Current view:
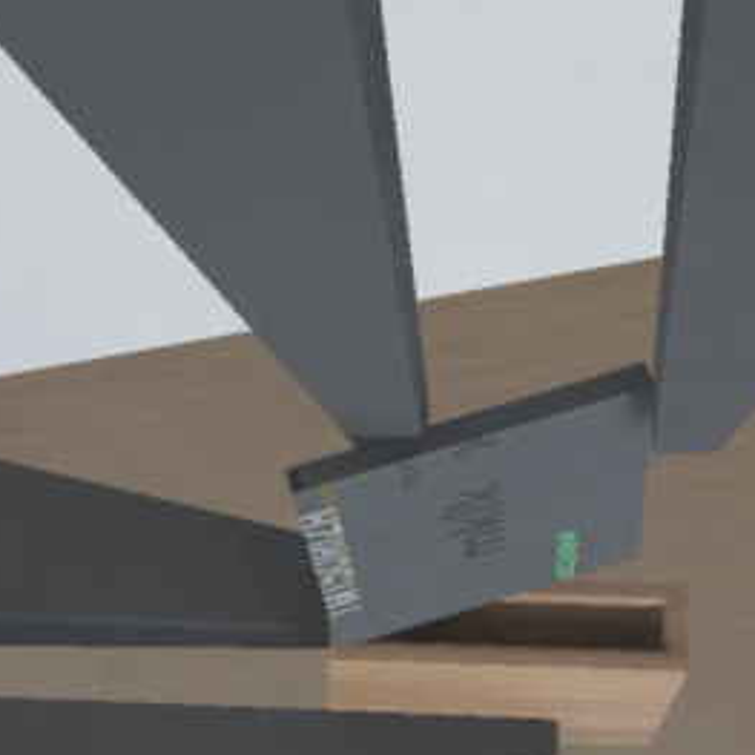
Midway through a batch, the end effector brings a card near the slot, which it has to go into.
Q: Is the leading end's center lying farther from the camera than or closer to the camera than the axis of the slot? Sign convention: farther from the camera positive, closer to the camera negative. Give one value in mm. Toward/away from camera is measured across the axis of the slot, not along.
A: -2.3
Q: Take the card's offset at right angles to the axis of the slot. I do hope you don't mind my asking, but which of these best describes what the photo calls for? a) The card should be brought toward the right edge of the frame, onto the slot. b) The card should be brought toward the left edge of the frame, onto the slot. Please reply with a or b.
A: a
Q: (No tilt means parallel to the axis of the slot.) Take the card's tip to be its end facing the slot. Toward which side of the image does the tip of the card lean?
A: Right
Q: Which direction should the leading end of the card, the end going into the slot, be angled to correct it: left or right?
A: left
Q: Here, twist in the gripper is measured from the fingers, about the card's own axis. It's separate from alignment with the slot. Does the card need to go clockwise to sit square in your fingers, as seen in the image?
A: Yes
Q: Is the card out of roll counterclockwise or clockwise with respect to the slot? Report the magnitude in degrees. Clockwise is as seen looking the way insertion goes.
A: counterclockwise, 18.1 deg
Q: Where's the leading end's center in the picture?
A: (486, 590)
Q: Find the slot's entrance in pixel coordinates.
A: (510, 621)
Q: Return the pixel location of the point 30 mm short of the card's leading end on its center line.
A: (471, 439)
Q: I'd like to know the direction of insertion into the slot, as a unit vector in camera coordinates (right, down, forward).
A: [-0.08, 0.41, 0.91]
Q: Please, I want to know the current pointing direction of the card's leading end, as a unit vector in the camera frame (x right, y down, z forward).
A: [0.02, 0.41, 0.91]
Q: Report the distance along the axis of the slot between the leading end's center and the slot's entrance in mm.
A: 12.5 mm
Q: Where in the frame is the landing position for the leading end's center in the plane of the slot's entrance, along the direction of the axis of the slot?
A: (475, 640)
